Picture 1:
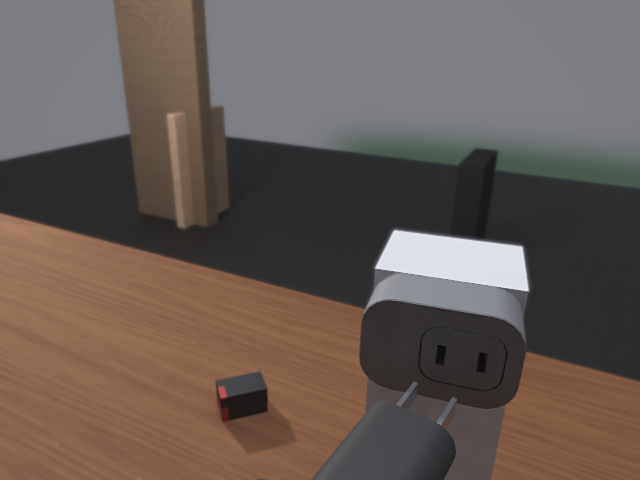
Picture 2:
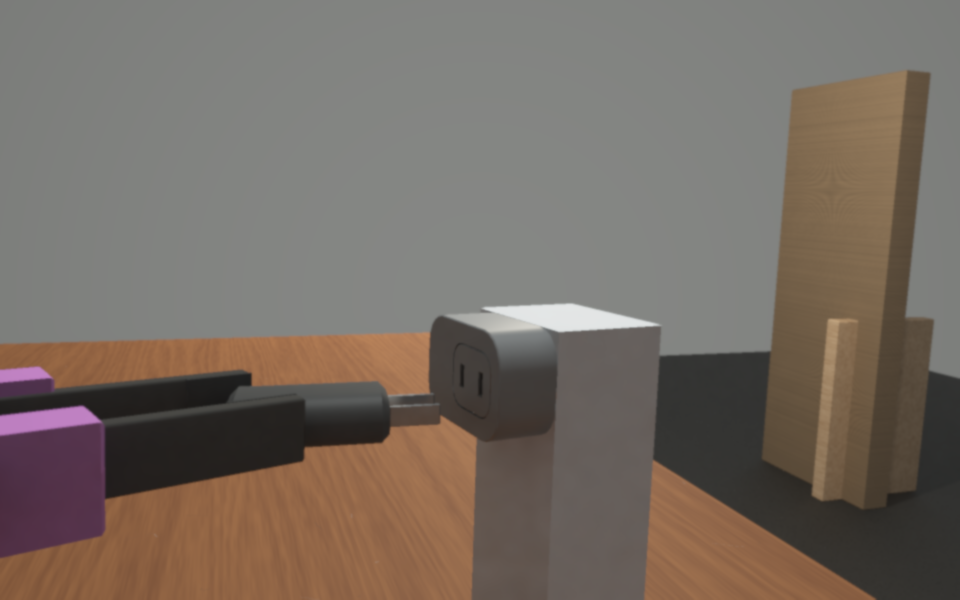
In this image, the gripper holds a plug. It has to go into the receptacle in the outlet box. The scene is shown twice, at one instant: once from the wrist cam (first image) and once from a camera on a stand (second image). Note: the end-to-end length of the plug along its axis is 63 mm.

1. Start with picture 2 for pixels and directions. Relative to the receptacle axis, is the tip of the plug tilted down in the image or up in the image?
Down
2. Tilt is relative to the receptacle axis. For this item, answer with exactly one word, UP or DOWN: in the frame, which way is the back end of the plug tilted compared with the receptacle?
UP
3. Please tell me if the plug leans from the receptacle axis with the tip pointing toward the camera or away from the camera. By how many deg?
Toward, 16°
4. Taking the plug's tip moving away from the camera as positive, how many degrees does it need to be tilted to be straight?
16°
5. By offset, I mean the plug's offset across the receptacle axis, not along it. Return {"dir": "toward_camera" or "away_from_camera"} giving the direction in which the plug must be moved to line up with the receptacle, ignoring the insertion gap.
{"dir": "toward_camera"}
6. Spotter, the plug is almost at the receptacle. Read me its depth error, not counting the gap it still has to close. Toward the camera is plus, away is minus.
-9.0 mm
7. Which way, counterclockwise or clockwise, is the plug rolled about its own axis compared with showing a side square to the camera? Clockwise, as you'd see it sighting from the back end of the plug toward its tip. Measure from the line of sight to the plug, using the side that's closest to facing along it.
Clockwise
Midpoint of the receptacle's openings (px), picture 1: [461, 359]
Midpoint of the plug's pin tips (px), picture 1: [434, 397]
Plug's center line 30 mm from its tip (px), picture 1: [391, 461]
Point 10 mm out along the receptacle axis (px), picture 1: [459, 378]
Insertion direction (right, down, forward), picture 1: [0.30, -0.36, 0.88]
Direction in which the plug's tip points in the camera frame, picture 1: [0.56, -0.33, 0.76]
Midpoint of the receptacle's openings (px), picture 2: [470, 380]
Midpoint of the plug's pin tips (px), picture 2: [437, 408]
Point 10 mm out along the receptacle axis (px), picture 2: [441, 382]
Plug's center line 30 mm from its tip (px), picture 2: [341, 413]
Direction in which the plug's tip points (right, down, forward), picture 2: [0.98, -0.02, 0.20]
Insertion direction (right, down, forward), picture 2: [0.89, -0.03, 0.46]
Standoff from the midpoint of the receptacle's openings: 8.4 mm
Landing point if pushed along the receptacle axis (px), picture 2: [460, 405]
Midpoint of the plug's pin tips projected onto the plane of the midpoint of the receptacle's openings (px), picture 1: [437, 381]
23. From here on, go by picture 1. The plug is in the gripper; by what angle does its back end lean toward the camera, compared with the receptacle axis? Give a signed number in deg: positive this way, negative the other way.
-1
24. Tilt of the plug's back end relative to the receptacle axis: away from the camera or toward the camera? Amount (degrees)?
Away, 1°
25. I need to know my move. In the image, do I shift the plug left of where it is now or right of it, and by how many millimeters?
Right of it, 6.5 mm
